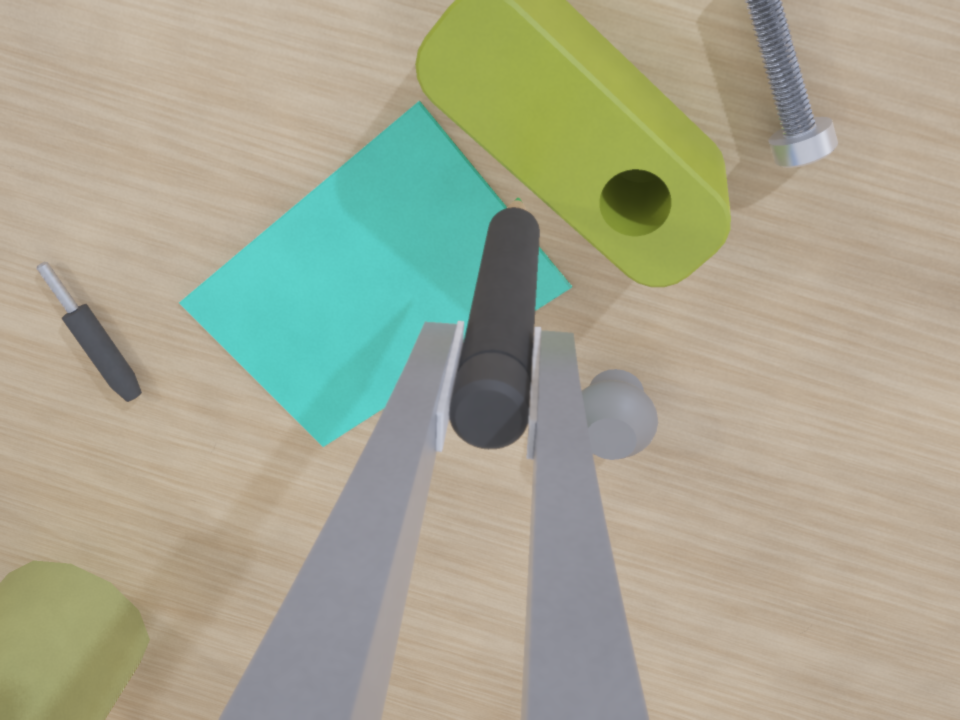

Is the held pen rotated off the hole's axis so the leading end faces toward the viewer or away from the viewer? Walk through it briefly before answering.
If it were straight, the held pen would be seen about 23° from end-on
It's seen about 17° from end-on
Its tail end leans 23 - 17 = 6° toward the viewer, so its leading end points away from the viewer
Answer: Away
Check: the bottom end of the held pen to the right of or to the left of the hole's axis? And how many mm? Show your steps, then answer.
Leading end at (518, 199), hole at (635, 203)
Gap along the axis ≈ 3.9 mm
Pushed straight in, it lands at (520, 193)
Its miss has a component of 113.1 px to the left
Scale that way ≈ 4.33 px/mm
Offset = 113.1 / 4.33 = 26.1 mm
Answer: Left, 26.1 mm
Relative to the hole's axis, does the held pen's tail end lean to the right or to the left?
Right
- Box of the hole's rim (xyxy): [599, 169, 671, 236]
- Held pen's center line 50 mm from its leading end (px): (507, 280)
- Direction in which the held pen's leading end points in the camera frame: [0.08, -0.45, 0.89]
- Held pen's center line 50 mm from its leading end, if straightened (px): (477, 299)
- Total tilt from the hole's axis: 8°
